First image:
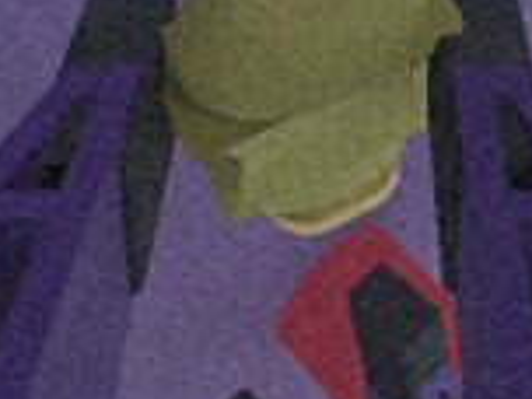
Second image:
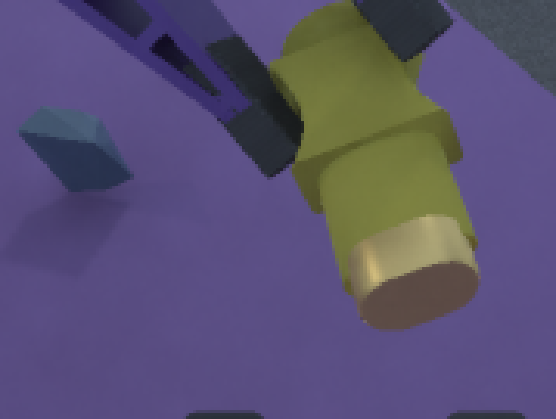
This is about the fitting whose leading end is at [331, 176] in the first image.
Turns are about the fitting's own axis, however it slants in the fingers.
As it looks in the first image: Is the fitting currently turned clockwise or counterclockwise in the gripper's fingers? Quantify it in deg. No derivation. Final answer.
counterclockwise, 26°

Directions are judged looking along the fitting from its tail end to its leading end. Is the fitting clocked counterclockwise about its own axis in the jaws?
yes

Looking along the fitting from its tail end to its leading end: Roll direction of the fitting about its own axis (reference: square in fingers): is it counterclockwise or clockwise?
counterclockwise
